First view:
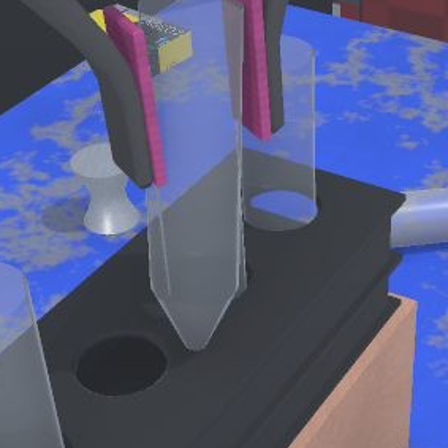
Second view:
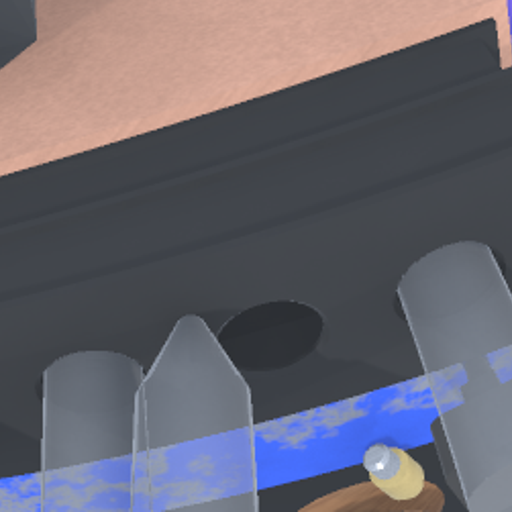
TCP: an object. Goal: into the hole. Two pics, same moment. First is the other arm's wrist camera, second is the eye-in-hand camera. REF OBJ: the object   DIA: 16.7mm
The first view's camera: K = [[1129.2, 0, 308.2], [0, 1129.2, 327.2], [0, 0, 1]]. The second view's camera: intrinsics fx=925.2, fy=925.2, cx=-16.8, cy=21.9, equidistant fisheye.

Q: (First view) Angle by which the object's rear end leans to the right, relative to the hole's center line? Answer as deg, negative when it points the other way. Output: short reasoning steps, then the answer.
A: Tip at (195, 343)
50 mm back along its center line: (192, 115)
If it were straight, that would be at (172, 120)
The difference has a component of 21.3 px to the right
At about 5.93 px/mm, that's 21.3 / 5.93 = 3.6 mm
Its rear end leans asin(3.6 / 50) = 4° that way, so its tip points to the left
Final answer: +4

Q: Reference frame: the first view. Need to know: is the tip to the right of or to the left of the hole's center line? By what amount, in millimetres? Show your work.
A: Tip at (195, 343), hole at (120, 361)
Gap along the axis ≈ 0.3 mm
Pushed straight in, it lands at (195, 345)
Its miss has a component of 76.5 px to the right
Scale that way ≈ 5.15 px/mm
Offset = 76.5 / 5.15 = 14.9 mm
Final answer: 14.9 mm right

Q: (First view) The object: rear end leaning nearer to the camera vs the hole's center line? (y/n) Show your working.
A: If it were straight, the object would be seen about 49° from end-on
It's seen about 51° from end-on
Its rear end leans 51 - 49 = 2° further from the camera, so its tip points nearer to the camera
Final answer: No

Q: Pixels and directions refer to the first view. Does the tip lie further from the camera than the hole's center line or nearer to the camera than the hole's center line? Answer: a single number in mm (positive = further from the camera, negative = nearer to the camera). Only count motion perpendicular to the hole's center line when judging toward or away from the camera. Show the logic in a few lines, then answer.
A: The first view: tip at (195, 343), hole at (120, 361)
The second view: tip at (190, 324), hole at (271, 341)
Let g be the gap along the axis, d the offset away from the first view's camera, and s the offset to the right in the first view
s ≈ 14.8 mm
In the first view it looks 1.0 mm out along the axis: 0.75 g + 0.66 d - 0.03 s = 1.0
In the second view it looks -11.6 mm across the axis (right is positive): -0.72 d - 0.7 s = -11.6
Solving: g = 0.4 mm, d = 1.7 mm
Final answer: +1.7
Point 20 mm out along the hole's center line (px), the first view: (107, 280)
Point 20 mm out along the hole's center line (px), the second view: (291, 443)
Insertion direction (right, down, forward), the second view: [0.06, -0.50, 0.86]
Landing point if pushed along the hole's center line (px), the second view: (190, 322)
